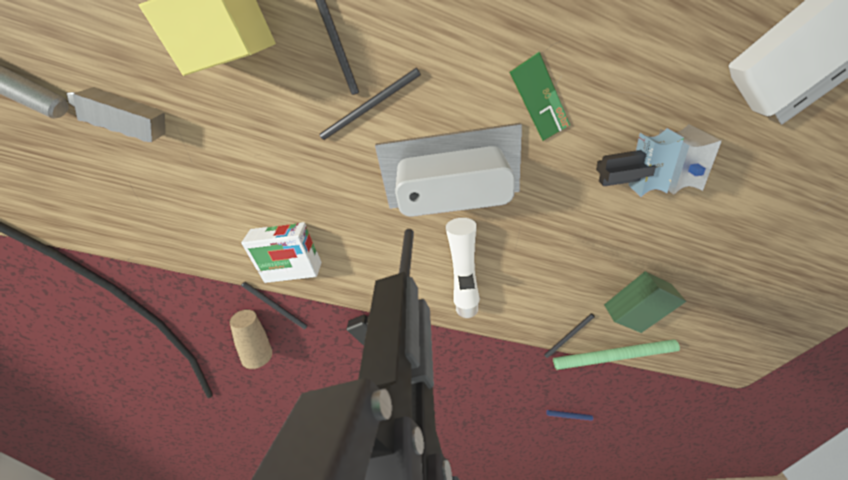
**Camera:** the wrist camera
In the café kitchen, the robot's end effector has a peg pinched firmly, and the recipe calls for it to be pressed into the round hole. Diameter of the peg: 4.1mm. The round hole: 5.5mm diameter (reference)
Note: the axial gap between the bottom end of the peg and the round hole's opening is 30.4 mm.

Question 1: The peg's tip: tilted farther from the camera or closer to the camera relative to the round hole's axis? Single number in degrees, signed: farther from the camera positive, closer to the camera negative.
-0.9

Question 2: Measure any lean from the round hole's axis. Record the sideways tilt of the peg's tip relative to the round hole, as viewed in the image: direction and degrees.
Right, 3.3°

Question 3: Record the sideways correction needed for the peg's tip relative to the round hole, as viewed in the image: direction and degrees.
Left, 3.3°

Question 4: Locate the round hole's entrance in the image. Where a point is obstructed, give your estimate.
(414, 197)

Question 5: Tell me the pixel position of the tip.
(409, 231)

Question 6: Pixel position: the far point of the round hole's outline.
(414, 201)

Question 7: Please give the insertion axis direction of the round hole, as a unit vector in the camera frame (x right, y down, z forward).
[-0.02, -0.60, 0.80]

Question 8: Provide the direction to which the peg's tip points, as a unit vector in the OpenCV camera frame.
[0.04, -0.61, 0.79]

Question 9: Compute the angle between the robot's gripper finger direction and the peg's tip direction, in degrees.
3.4

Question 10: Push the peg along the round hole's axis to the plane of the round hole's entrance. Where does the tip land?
(410, 194)
